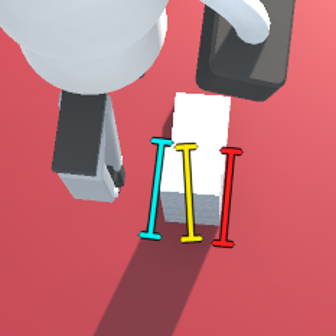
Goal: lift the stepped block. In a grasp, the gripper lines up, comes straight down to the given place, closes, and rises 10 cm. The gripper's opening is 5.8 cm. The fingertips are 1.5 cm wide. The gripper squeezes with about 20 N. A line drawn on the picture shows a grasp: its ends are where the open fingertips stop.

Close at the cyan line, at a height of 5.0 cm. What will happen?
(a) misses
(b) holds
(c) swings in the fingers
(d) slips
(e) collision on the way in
b
